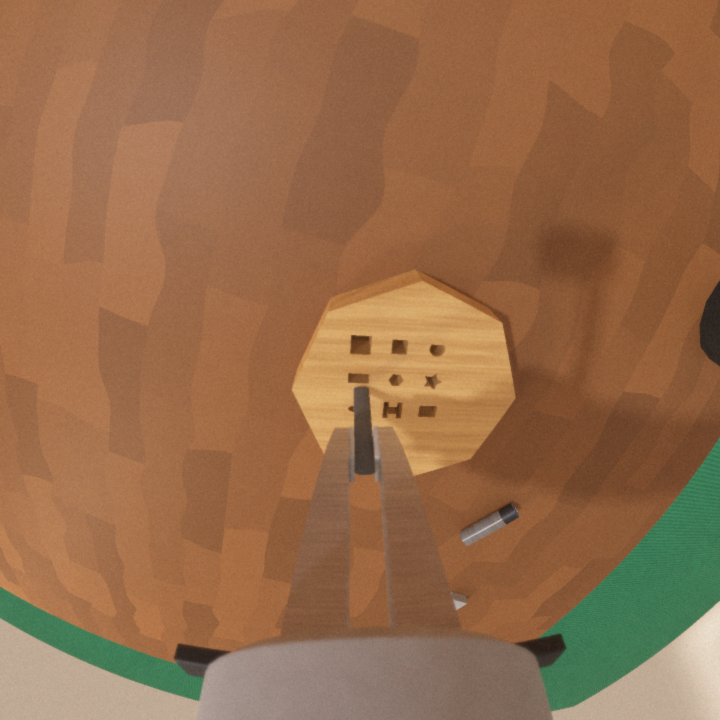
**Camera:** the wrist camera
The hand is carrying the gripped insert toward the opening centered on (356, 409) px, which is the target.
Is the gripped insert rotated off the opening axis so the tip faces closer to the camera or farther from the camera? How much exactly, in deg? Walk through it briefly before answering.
If it were straight, the gripped insert would be seen about 30° from end-on
It's seen about 32° from end-on
Its back end leans 32 - 30 = 2° farther from the camera, so its tip points closer to the camera
Answer: closer, 2 deg

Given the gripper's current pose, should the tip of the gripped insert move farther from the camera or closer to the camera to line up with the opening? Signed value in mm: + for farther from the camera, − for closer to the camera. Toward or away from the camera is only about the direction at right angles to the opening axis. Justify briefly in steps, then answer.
Tip at (361, 389), opening at (356, 409)
Gap along the axis ≈ 2.5 mm
Pushed straight in, it lands at (361, 386)
Its miss has a component of 22.2 px closer to the camera
Scale that way ≈ 1.53 px/mm
Offset = 22.2 / 1.53 = 14.5 mm
Answer: 14.5

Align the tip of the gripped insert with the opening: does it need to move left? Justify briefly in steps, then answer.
Tip at (361, 389), opening at (356, 409)
Gap along the axis ≈ 2.5 mm
Pushed straight in, it lands at (361, 386)
Its miss has a component of 5.0 px right
Scale that way ≈ 1.79 px/mm
Offset = 5.0 / 1.79 = 2.8 mm
Answer: yes
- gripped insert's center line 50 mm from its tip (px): (364, 448)
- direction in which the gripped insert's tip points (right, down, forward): [-0.02, -0.47, 0.88]
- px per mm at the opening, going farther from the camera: 1.5
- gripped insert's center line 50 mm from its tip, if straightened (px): (363, 445)
